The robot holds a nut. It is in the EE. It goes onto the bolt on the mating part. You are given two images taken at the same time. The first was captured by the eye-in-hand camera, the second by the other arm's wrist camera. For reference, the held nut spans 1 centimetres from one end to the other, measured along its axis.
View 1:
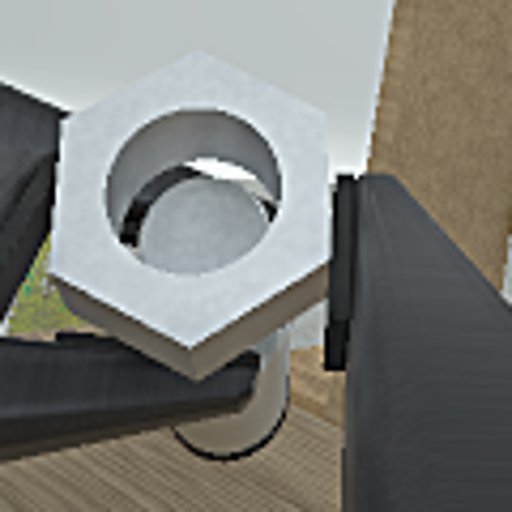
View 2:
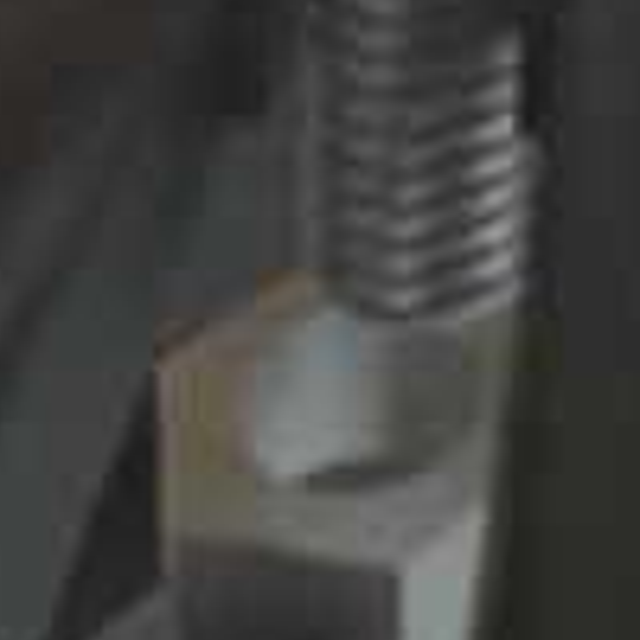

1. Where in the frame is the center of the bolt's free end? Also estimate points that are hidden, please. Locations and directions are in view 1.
(205, 238)

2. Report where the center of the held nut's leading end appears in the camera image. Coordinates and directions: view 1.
(200, 235)

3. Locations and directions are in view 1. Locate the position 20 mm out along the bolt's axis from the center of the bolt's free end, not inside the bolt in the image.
(191, 149)

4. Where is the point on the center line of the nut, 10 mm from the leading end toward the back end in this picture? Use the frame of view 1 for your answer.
(194, 188)

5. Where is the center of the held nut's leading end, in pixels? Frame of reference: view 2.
(362, 394)

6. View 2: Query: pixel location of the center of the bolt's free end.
(423, 248)

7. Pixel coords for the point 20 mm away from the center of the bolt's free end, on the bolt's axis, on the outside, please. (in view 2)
(408, 569)

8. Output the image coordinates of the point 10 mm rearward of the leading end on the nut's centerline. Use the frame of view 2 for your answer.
(357, 549)

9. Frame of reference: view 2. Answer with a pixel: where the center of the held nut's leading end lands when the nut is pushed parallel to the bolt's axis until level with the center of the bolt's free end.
(369, 236)

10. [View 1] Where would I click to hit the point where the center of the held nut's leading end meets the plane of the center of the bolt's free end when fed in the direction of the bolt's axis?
(206, 272)

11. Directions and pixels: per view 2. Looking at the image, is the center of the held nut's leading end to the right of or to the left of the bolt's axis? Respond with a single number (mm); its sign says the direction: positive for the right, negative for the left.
-2.7

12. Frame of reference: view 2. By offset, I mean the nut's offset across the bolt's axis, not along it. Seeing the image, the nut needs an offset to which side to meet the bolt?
The right

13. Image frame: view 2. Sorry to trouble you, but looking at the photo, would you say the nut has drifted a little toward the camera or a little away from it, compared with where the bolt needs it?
away

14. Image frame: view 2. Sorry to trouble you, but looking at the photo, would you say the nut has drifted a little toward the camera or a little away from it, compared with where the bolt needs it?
away
